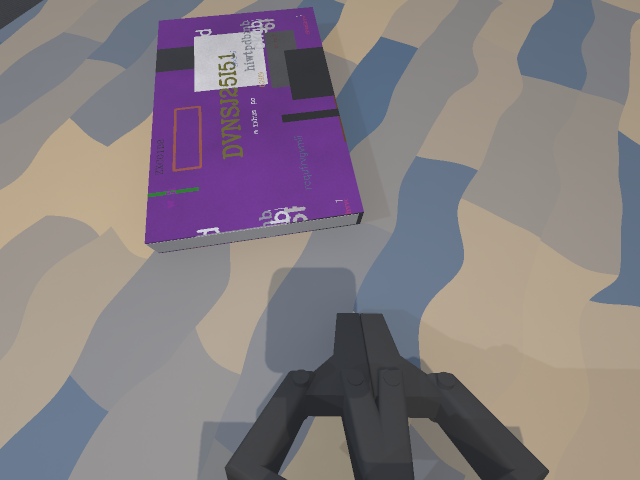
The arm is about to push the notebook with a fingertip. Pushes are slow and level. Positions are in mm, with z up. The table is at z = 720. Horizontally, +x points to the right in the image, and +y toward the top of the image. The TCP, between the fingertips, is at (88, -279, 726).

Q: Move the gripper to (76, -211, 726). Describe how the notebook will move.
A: It slides, and turns counterclockwise by about 5° (seen from above).

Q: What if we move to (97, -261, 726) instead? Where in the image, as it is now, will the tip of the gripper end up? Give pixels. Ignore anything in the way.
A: (378, 277)

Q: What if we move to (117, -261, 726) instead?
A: (427, 276)

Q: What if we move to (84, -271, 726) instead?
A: (347, 303)

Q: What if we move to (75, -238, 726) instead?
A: (325, 224)
